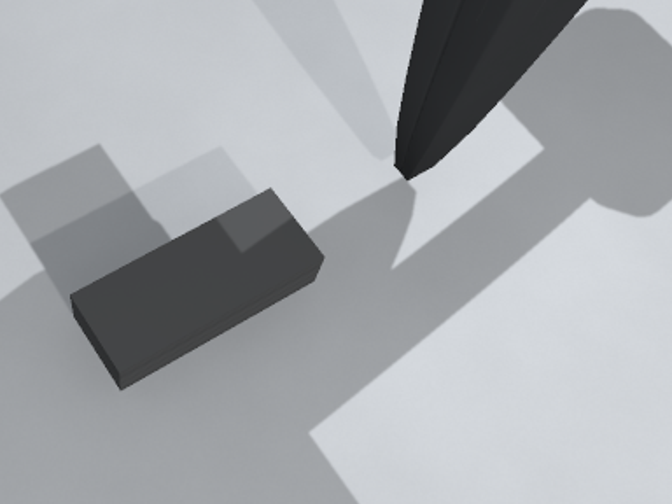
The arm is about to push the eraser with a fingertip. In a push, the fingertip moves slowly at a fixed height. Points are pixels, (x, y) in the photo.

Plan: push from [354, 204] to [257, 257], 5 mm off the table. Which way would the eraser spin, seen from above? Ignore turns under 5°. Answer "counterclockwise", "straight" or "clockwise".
straight
